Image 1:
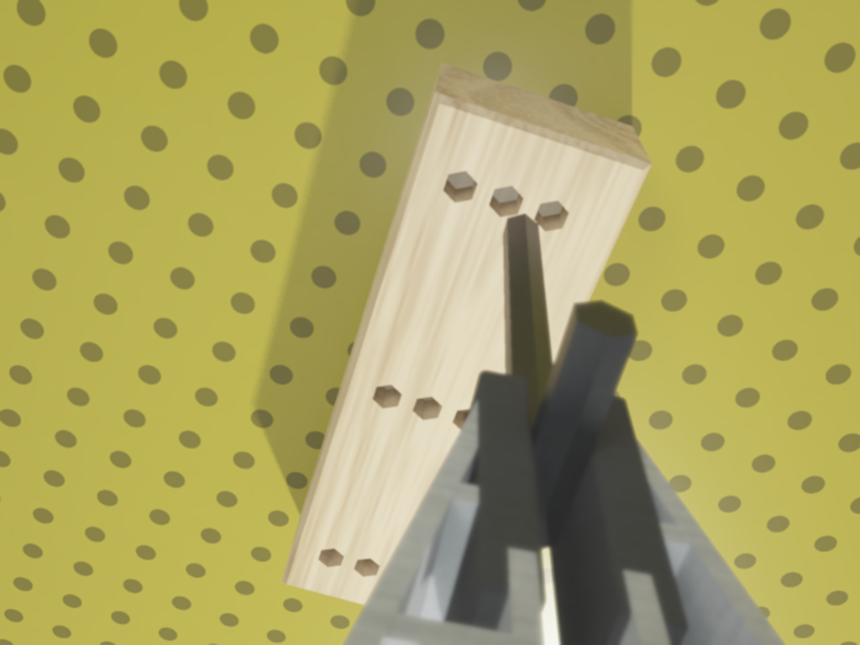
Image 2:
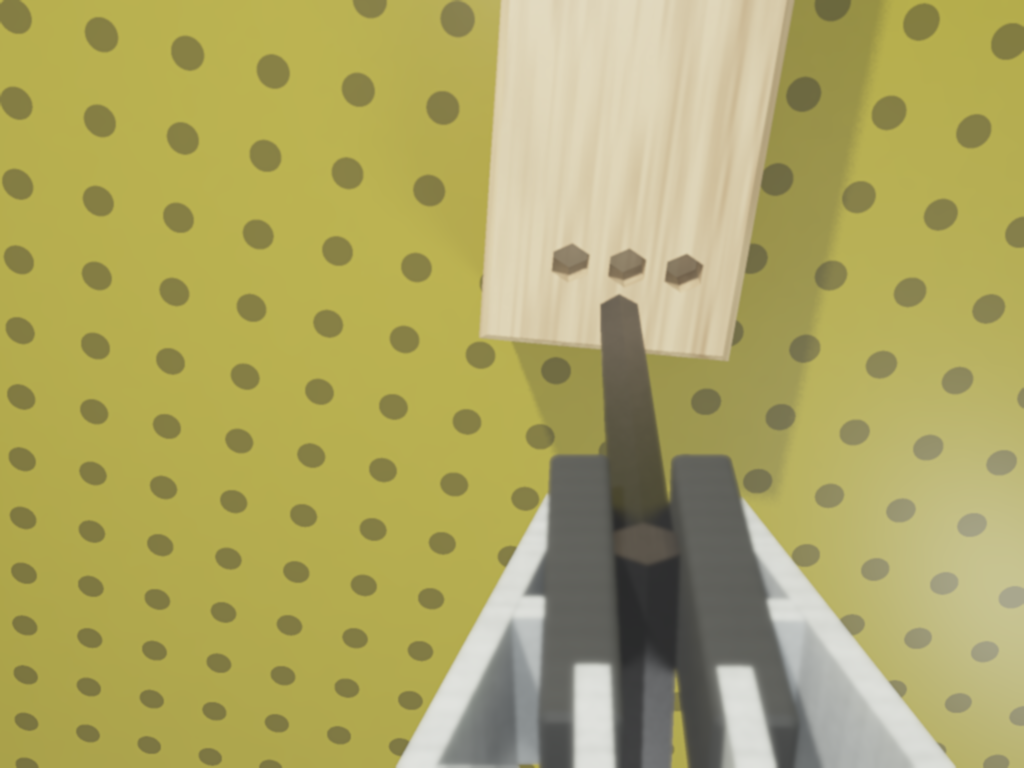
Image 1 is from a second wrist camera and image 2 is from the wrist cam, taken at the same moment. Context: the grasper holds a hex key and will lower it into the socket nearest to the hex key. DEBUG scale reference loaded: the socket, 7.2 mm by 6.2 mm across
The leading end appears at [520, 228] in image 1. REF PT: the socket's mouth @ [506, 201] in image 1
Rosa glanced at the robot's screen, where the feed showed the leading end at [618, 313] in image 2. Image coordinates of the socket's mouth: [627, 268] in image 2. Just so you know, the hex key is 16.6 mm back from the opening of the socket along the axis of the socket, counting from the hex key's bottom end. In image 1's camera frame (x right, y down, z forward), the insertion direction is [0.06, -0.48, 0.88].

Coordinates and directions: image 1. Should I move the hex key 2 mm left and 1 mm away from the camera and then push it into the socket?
Not yet. Tilt the hex key's back end 2 degrees toward the camera, pivoting on its leading end. Roll it 6 degrees clockwise, as seen from its back end. Then make that move, and slide it straight in.

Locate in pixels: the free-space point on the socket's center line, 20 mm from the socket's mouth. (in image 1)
[508, 242]

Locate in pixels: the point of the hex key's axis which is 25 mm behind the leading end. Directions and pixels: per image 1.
[524, 297]

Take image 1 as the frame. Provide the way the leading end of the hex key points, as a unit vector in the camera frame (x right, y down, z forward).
[0.06, -0.51, 0.86]

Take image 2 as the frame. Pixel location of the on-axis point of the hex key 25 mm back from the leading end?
[624, 375]

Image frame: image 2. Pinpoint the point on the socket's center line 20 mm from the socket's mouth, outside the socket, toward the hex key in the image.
[632, 311]

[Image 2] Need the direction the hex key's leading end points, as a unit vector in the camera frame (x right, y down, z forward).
[0.06, -0.39, 0.92]

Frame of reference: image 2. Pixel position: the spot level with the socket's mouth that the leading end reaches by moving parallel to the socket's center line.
[615, 277]

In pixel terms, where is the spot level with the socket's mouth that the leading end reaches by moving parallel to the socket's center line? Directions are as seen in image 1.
[517, 196]
